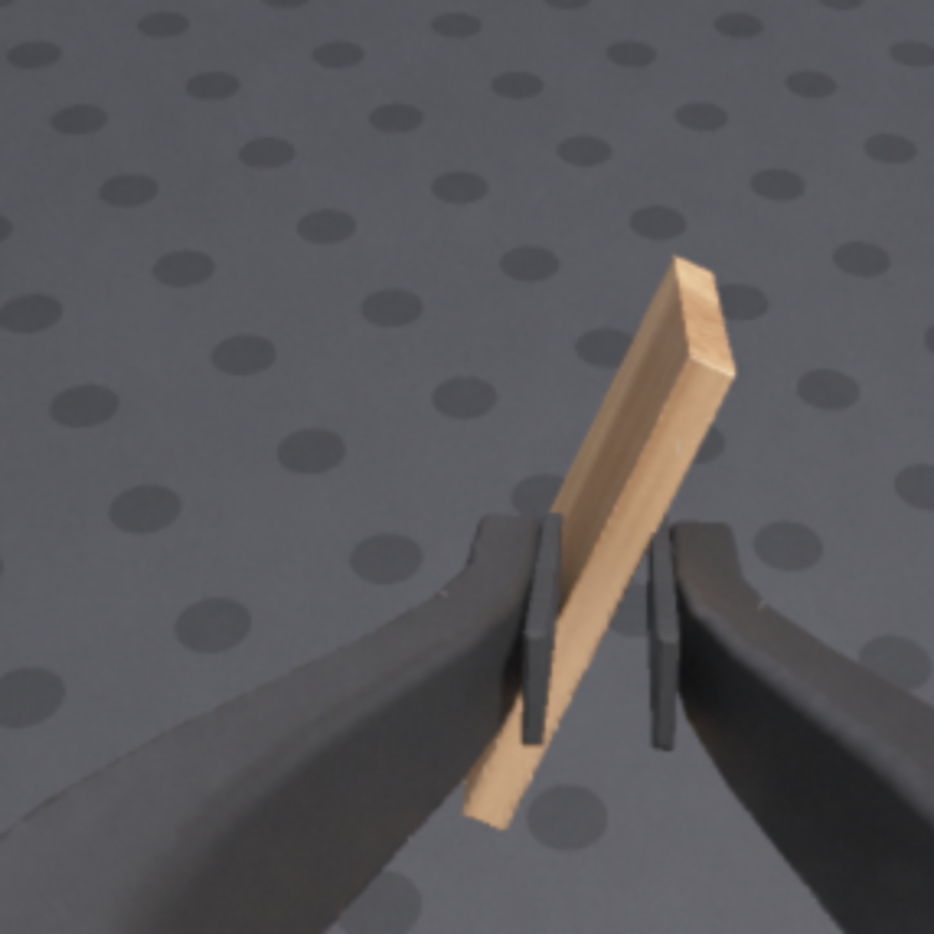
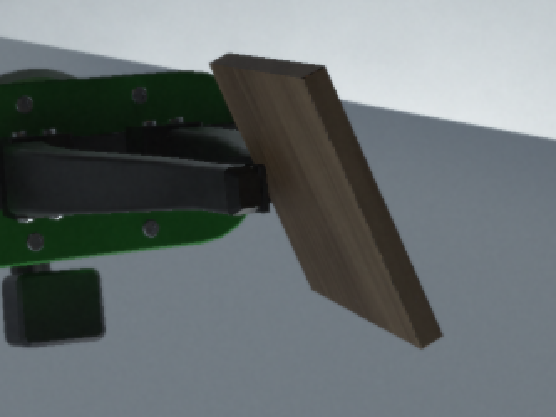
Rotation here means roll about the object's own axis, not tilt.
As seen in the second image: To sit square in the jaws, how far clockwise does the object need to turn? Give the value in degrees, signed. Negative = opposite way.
23

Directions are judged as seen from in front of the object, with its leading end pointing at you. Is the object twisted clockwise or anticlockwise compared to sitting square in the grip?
Anticlockwise

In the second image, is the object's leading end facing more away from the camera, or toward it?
Toward

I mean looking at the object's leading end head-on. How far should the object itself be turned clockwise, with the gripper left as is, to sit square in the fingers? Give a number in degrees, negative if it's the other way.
23
